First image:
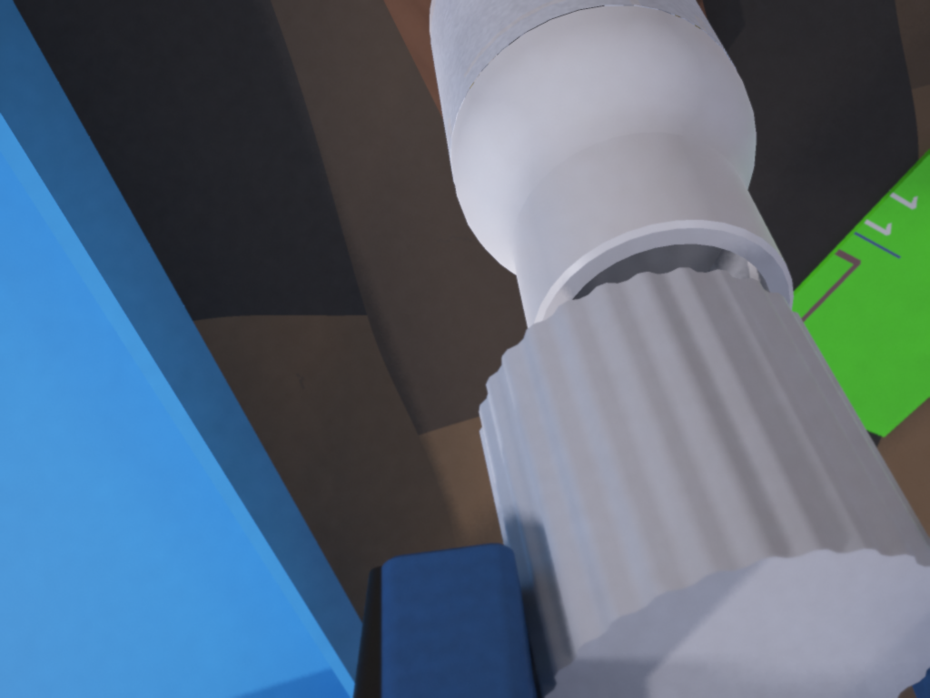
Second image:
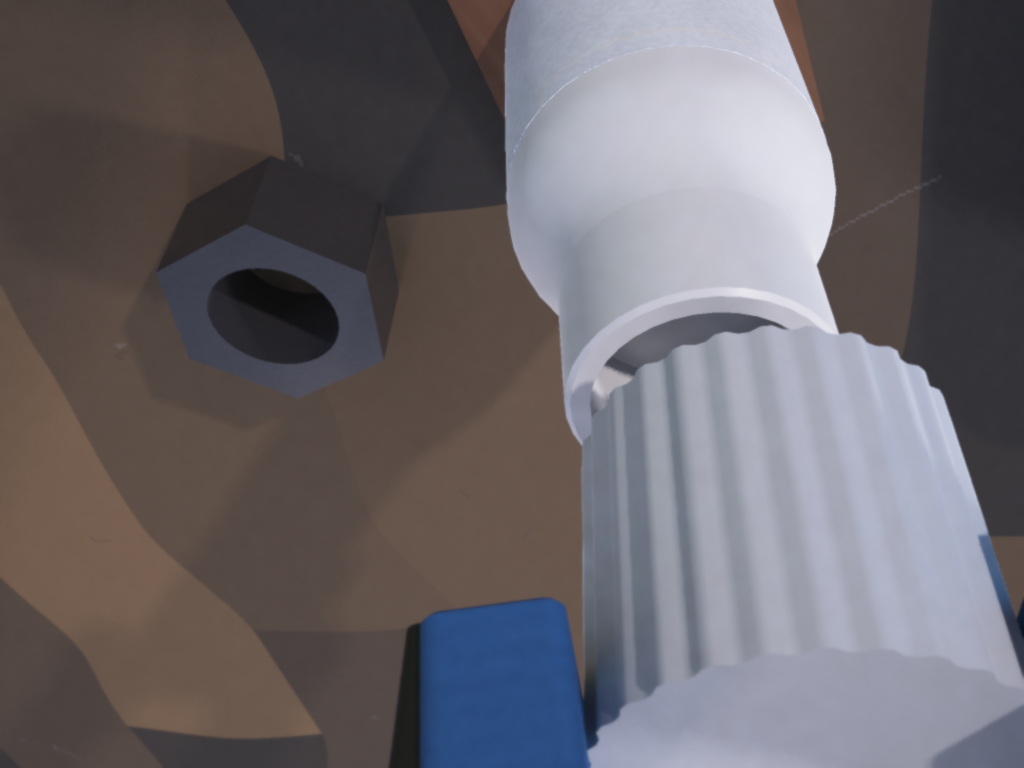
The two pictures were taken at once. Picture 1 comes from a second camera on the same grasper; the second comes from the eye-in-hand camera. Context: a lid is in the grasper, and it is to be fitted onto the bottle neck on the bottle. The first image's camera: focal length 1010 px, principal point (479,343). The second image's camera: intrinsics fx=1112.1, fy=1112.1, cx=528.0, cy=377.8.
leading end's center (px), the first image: (645,399)
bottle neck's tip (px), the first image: (664,329)
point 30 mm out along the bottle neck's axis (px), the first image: (757,590)
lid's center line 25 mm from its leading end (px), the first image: (736,635)
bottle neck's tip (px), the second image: (705,399)
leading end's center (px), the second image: (762,459)
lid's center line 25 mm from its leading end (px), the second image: (805,724)
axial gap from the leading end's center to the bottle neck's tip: 8.2 mm
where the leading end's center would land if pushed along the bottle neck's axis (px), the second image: (747,392)
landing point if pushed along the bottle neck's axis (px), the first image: (626,339)
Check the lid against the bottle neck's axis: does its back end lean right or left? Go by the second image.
left
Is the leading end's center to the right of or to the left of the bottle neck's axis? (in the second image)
right
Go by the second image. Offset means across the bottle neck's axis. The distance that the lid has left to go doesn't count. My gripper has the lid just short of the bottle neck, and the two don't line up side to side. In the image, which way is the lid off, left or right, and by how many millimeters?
Right, 3.8 mm
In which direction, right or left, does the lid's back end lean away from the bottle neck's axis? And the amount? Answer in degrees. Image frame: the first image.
right, 3°
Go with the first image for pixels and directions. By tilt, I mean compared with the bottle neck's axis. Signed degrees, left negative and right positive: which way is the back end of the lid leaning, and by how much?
+3°
